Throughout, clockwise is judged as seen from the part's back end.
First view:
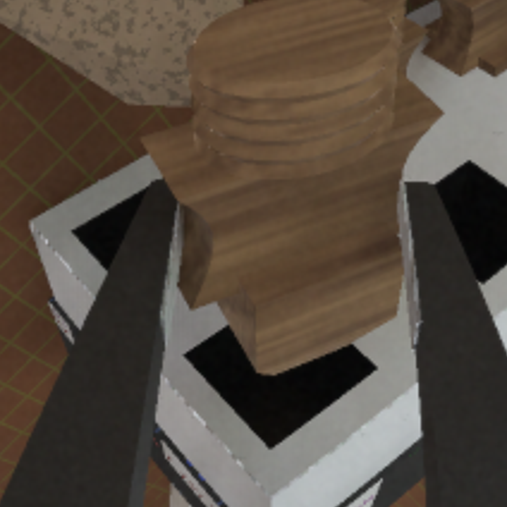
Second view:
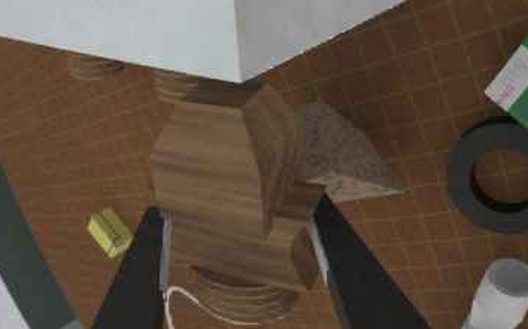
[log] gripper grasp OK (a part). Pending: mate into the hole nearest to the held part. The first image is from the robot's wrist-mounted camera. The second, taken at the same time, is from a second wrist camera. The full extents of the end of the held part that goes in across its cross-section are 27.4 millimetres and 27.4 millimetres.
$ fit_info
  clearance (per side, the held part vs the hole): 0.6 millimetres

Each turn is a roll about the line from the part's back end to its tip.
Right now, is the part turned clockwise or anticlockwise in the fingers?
Anticlockwise
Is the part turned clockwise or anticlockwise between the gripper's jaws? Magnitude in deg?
Anticlockwise, 28 deg
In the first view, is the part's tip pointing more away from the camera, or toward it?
Away
